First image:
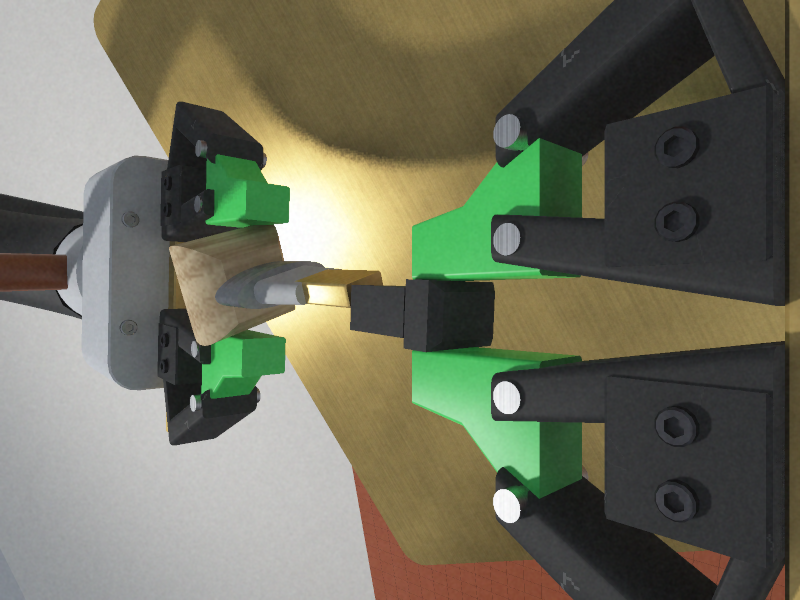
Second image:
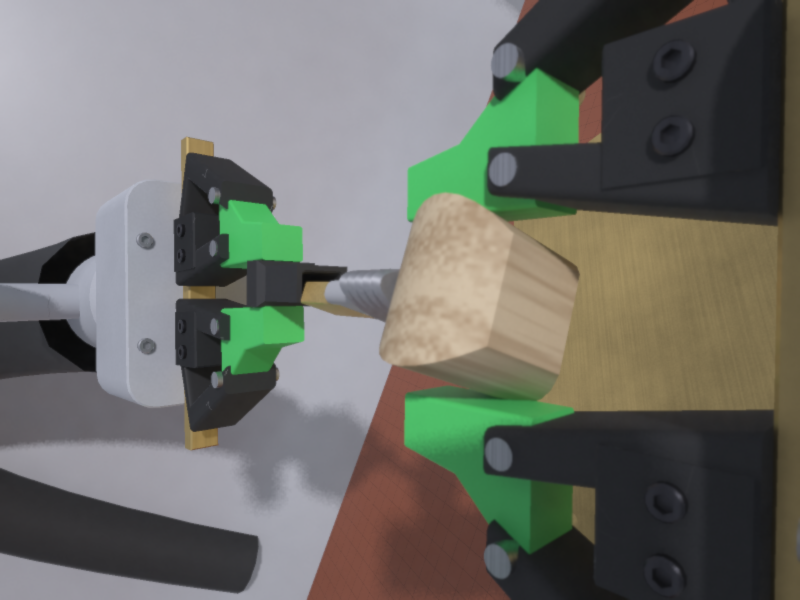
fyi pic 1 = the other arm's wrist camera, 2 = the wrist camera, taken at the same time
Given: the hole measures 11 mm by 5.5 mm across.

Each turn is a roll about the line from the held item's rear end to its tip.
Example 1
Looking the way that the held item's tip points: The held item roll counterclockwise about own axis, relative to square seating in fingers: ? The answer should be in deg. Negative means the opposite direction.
-18
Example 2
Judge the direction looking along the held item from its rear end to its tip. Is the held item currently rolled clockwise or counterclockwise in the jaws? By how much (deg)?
18° clockwise
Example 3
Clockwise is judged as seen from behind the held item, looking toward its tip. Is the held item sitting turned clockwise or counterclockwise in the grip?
Clockwise
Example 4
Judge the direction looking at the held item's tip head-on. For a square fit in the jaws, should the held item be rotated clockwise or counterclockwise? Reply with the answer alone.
Clockwise
